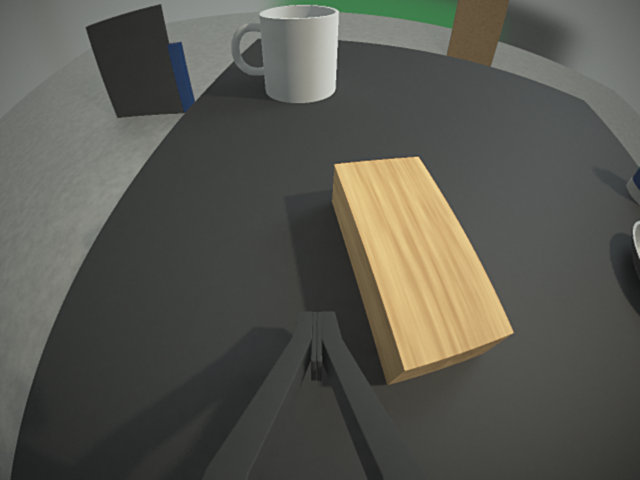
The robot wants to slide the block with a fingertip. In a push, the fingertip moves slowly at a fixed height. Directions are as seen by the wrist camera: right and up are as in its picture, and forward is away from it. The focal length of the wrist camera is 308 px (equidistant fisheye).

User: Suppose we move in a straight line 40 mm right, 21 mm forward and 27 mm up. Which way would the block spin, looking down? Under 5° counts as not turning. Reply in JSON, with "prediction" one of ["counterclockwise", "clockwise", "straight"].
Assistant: {"prediction": "straight"}
